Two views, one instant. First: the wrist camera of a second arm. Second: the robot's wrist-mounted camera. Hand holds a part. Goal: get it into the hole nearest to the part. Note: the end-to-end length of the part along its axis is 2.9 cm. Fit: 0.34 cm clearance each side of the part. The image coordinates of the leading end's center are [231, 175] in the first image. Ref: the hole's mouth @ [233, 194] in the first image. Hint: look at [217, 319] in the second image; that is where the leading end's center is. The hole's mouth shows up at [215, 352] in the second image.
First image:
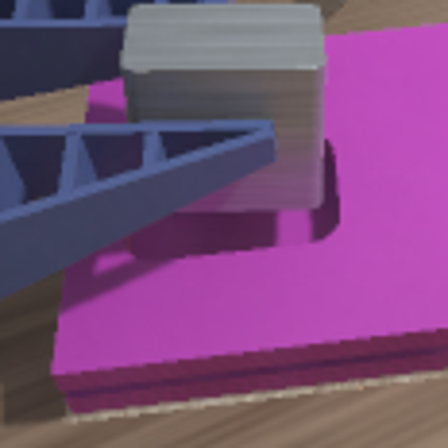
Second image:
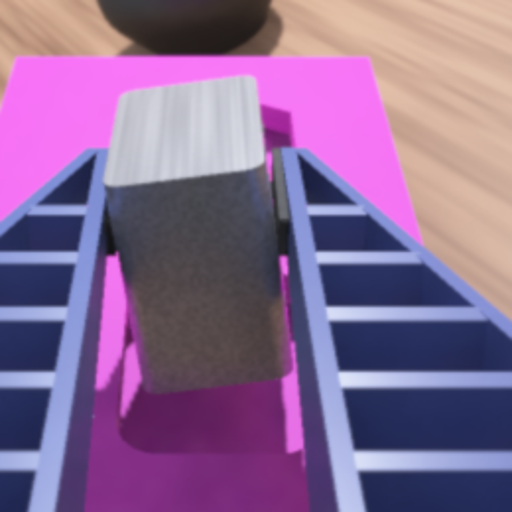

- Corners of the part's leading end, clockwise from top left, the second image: [152, 270], [280, 254], [295, 377], [141, 396]
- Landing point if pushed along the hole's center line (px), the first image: [236, 194]
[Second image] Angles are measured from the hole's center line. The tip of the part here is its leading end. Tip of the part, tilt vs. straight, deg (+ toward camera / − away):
7°
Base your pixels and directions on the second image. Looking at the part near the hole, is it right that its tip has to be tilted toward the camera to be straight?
No
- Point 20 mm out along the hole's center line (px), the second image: [217, 234]
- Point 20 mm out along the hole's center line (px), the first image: [214, 117]
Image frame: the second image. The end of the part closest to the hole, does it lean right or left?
It leans right.
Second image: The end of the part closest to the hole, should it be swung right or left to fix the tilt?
It should be swung left.
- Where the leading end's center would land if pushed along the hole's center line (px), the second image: [216, 349]
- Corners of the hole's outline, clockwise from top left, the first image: [131, 152], [332, 130], [343, 239], [122, 265]
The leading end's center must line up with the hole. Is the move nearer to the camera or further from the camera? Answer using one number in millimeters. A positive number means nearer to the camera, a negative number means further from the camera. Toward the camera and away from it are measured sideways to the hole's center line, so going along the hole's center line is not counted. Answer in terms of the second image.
0.6
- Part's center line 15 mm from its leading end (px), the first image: [228, 107]
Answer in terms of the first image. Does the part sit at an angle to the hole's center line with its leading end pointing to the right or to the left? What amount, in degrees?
9 degrees left
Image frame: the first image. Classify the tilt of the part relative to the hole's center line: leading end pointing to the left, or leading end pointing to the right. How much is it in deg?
9 degrees left
